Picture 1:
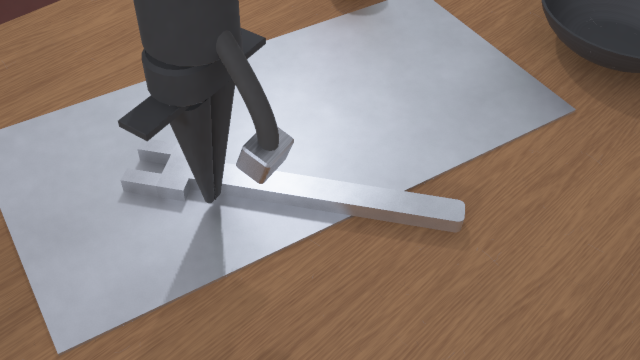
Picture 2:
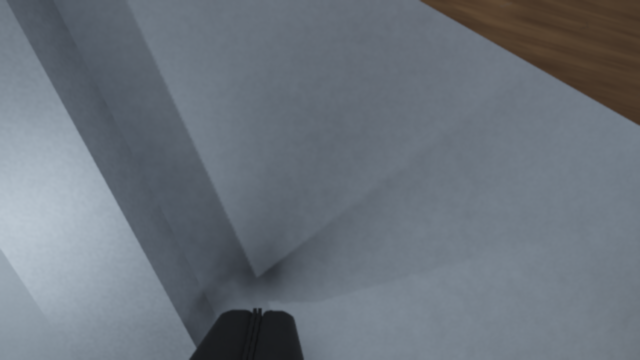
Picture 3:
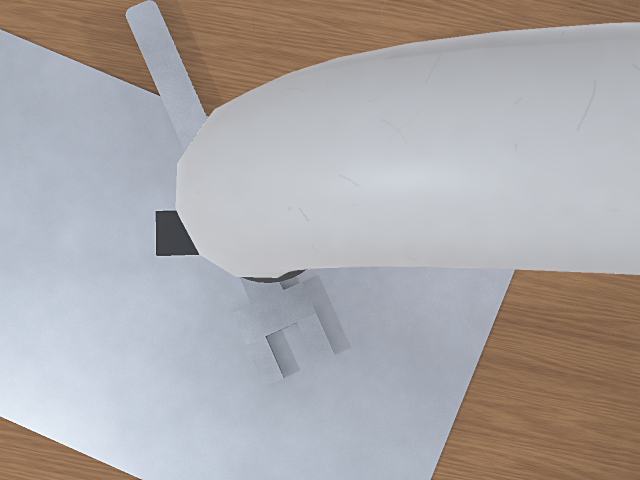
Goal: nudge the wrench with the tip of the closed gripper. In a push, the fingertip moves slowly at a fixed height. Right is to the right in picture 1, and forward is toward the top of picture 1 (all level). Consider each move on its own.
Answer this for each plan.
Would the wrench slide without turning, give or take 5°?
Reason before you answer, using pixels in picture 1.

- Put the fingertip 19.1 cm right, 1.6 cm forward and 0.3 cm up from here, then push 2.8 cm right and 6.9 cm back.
Center of mass: (278, 187)
Path: (447, 185) to (496, 254)
Looking along the push, its line passes 13.0 cm left of the center of mass.
The fingertip meets that side 33° from head-on, so it slides along it, and the force ends up near the center of mass.
Answer: Yes

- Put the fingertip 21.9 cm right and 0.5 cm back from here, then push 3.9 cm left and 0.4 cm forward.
Center of mass: (278, 187)
Path: (485, 208) to (436, 203)
The line of the push goes through the center of mass.
That leaves almost no lever to turn it.
Answer: Yes

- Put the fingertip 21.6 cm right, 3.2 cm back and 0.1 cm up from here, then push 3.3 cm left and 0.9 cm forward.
Center of mass: (278, 187)
Path: (487, 233) to (444, 224)
The line of the push goes through the center of mass.
That leaves almost no lever to turn it.
Answer: Yes
